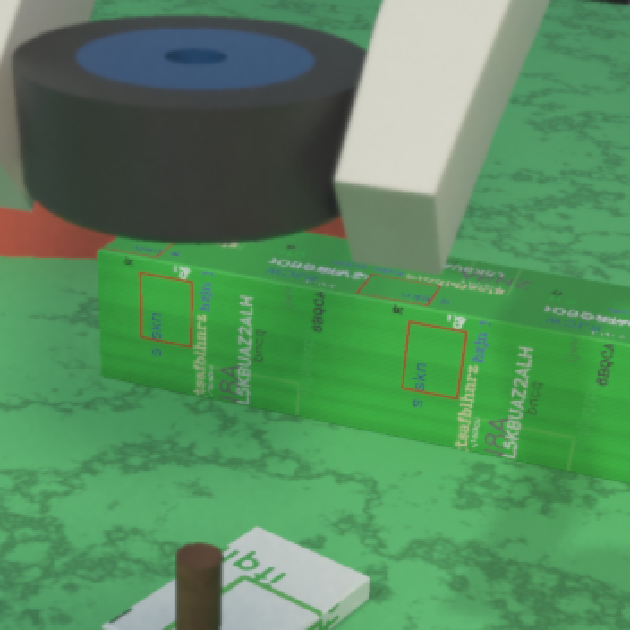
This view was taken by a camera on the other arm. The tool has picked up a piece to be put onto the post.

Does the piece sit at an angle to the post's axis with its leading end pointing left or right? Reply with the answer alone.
Right

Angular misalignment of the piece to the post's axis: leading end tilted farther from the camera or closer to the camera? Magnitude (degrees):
Farther, 2°

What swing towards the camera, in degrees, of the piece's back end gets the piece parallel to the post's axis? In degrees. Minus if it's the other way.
-2

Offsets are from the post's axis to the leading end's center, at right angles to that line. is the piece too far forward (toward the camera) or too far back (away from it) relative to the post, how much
too far back, 1.3 mm

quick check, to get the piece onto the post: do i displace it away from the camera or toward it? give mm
toward the camera, 1.3 mm

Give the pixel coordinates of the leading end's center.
(198, 183)

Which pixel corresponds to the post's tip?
(199, 555)

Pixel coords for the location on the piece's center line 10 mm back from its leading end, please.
(196, 75)

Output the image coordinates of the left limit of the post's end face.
(175, 555)

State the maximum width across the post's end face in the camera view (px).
48 px

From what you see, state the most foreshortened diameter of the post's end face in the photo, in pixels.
26 px

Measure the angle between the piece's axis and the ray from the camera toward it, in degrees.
71°

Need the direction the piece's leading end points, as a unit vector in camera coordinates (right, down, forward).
[-0.04, 0.83, 0.56]

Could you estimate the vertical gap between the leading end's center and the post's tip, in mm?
41.4 mm

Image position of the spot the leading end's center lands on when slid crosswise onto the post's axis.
(205, 187)

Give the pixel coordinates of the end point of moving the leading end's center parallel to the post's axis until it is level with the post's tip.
(193, 548)
